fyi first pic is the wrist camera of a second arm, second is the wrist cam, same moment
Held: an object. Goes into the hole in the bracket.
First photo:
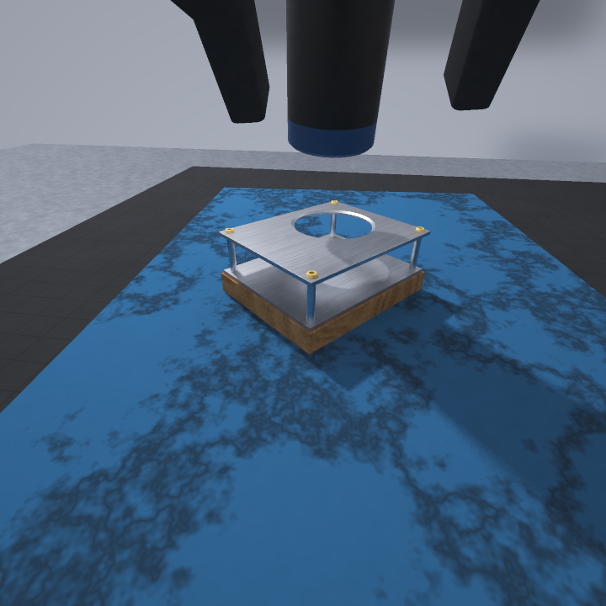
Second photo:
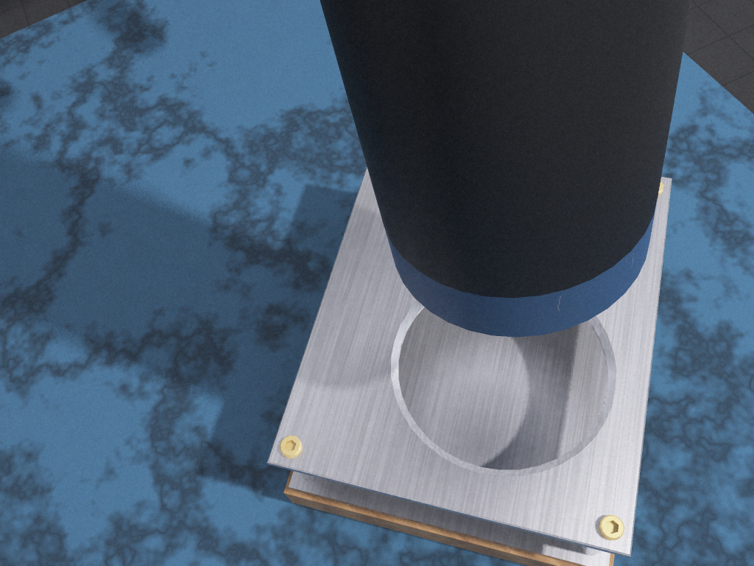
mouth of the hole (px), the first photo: [332, 223]
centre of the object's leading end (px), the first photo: [330, 143]
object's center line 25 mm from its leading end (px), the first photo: [333, 99]
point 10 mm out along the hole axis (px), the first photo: [333, 210]
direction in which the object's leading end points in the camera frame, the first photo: [-0.02, 0.74, 0.67]
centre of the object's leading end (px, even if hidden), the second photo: [516, 234]
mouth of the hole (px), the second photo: [501, 364]
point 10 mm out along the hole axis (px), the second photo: [503, 350]
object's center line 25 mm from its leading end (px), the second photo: [511, 153]
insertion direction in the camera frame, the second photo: [0.09, 0.47, 0.88]
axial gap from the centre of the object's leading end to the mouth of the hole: 56 mm
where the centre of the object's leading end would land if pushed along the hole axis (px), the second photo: [501, 336]
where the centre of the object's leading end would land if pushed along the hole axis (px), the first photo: [326, 226]
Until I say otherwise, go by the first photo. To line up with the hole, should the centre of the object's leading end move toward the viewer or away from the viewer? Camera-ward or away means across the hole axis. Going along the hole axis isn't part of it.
away
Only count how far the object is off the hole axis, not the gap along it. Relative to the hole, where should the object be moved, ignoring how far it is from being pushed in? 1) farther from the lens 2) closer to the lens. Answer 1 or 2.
1
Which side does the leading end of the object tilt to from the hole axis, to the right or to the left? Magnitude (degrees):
left, 1 degree
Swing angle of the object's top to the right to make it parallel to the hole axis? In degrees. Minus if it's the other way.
-1
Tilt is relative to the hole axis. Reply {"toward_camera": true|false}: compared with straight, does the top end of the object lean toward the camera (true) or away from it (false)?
{"toward_camera": true}
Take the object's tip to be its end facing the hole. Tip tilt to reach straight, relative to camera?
10° toward the camera.
